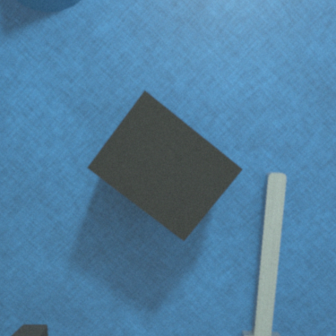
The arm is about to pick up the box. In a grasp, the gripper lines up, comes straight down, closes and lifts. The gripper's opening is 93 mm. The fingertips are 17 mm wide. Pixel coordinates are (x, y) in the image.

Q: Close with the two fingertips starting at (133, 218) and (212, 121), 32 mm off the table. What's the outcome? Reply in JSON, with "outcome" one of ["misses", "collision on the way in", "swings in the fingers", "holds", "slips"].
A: {"outcome": "holds"}
